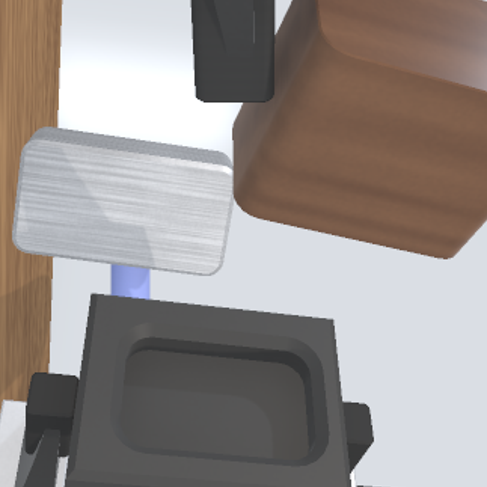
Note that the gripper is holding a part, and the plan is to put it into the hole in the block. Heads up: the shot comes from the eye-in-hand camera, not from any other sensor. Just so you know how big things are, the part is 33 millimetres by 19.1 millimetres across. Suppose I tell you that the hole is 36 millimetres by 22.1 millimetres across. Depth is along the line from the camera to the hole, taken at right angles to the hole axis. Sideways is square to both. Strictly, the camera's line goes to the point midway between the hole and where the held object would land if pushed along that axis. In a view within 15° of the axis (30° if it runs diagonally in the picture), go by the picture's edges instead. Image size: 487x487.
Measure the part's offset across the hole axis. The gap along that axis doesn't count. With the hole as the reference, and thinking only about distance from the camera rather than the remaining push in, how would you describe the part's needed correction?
Closer to the camera

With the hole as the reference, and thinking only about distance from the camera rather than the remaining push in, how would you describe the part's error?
Further from the camera than the target

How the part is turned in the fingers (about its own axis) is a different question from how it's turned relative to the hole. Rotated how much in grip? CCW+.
+2°

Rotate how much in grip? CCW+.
-2°

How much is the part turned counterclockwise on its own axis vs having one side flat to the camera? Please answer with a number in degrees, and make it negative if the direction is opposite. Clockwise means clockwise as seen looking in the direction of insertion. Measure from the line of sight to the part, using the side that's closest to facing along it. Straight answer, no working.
+29

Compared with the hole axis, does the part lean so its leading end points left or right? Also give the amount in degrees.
8° left

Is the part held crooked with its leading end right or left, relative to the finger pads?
Left

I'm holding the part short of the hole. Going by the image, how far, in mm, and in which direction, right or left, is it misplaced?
5.6 mm, right

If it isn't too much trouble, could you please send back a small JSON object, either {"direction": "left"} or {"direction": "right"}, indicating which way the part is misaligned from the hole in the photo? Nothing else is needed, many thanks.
{"direction": "right"}

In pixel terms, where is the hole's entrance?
(221, 391)

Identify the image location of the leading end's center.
(343, 186)

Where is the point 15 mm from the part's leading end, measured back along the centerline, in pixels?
(393, 111)

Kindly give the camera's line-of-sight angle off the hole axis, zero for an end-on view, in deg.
30

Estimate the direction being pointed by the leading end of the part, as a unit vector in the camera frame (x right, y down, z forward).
[-0.31, 0.66, 0.69]

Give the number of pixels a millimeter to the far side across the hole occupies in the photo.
4.9

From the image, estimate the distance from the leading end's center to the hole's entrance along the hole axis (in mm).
55.6

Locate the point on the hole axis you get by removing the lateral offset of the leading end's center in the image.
(295, 195)

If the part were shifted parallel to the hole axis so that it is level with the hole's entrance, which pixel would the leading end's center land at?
(258, 379)
